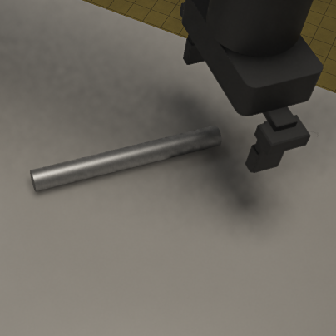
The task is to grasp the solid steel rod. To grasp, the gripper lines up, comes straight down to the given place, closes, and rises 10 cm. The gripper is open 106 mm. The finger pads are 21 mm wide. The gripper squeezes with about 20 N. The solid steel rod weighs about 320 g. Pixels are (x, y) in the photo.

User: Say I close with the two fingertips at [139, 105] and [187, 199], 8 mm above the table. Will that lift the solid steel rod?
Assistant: Yes
